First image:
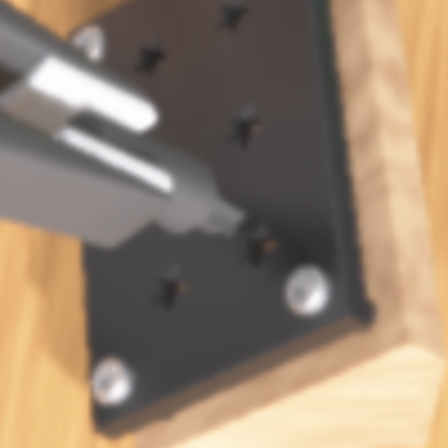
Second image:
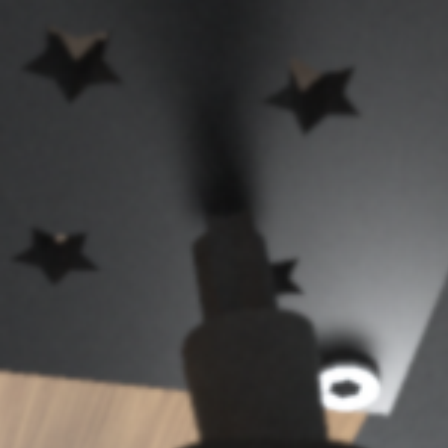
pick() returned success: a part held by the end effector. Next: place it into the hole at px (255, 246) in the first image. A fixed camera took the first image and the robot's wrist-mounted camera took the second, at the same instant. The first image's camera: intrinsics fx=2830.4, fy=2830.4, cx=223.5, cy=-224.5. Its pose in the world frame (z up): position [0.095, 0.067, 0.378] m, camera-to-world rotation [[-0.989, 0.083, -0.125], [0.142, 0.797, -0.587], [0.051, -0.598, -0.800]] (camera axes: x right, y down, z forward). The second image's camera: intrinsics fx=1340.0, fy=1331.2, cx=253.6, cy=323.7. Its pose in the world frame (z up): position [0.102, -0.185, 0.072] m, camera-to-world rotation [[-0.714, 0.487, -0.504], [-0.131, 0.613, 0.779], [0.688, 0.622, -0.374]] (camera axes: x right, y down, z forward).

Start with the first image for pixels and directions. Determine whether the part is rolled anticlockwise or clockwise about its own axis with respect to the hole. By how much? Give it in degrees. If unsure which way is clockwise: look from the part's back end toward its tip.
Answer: anticlockwise, 10°

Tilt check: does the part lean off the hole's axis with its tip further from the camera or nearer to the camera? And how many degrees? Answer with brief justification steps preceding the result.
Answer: If it were straight, the part would be seen about 46° from end-on
It's seen about 37° from end-on
Its back end leans 46 - 37 = 9° nearer to the camera, so its tip points further from the camera
Answer: further, 9°

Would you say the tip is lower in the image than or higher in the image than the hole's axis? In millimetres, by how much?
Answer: higher, 1.8 mm

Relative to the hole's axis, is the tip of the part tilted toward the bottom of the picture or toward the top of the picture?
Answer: down

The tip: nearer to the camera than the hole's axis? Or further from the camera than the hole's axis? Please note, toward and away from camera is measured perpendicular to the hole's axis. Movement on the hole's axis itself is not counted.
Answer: further

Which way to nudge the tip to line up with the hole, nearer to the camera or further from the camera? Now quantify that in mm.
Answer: nearer, 6.4 mm
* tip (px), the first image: [228, 219]
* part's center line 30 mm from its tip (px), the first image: [107, 149]
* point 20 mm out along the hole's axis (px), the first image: [156, 201]
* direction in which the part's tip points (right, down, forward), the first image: [0.53, 0.42, 0.74]
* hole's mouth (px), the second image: [265, 280]
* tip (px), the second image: [227, 231]
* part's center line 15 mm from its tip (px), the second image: [257, 400]
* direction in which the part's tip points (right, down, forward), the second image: [-0.15, -0.80, 0.58]
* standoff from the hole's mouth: 0.6 mm
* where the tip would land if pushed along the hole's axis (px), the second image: [227, 225]
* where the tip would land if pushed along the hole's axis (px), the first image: [231, 221]
